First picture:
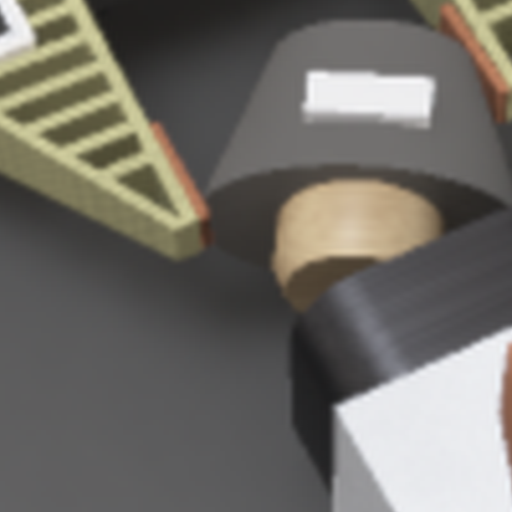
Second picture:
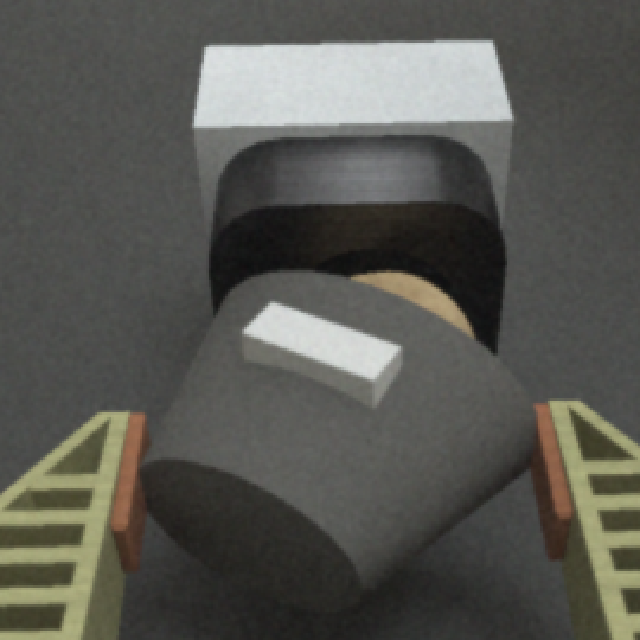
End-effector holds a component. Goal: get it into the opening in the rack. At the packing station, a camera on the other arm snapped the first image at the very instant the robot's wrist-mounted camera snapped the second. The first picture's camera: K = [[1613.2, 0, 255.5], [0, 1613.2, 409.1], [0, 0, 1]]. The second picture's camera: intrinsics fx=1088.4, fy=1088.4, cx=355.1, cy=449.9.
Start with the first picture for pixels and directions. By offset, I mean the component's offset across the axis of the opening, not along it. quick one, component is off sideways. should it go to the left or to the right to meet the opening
to the right
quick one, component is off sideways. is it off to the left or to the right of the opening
to the left
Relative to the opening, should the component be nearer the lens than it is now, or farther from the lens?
Farther
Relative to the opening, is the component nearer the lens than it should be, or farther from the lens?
Nearer
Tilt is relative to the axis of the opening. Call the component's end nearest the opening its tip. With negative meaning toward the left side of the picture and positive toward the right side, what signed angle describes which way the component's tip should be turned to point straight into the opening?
+30°
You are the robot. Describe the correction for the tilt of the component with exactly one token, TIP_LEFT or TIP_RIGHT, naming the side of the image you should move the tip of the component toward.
TIP_RIGHT
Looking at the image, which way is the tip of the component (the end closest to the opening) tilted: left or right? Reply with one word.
left
